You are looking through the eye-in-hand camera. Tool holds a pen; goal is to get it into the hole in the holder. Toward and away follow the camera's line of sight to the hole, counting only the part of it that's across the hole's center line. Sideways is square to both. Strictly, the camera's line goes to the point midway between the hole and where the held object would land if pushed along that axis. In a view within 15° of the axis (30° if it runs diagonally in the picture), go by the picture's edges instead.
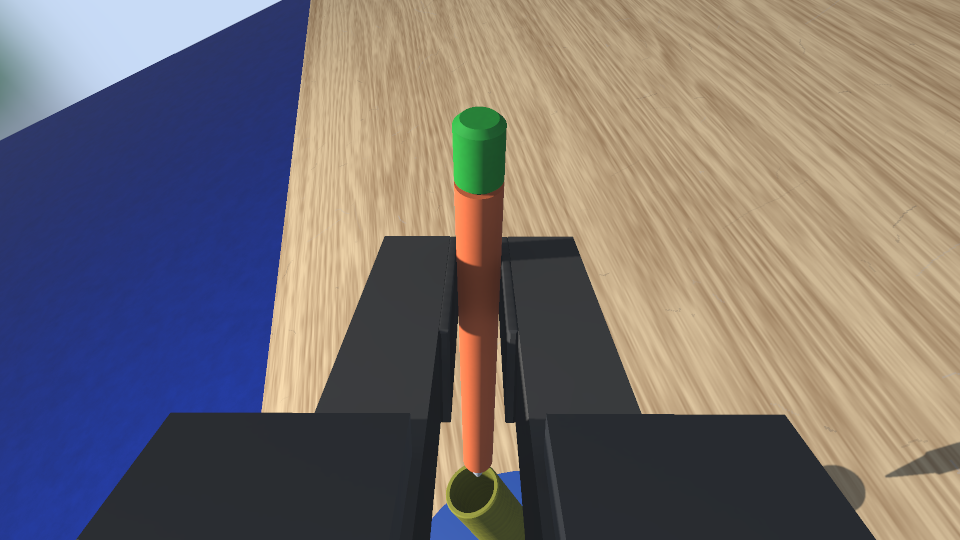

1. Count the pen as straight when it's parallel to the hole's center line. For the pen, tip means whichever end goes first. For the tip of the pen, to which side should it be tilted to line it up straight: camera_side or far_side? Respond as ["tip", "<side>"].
["tip", "camera_side"]

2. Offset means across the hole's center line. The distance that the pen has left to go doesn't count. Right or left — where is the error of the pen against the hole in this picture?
Right

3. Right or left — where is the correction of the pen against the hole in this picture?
Left

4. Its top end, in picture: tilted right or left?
right

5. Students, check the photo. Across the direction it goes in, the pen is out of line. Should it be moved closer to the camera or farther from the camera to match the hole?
Farther
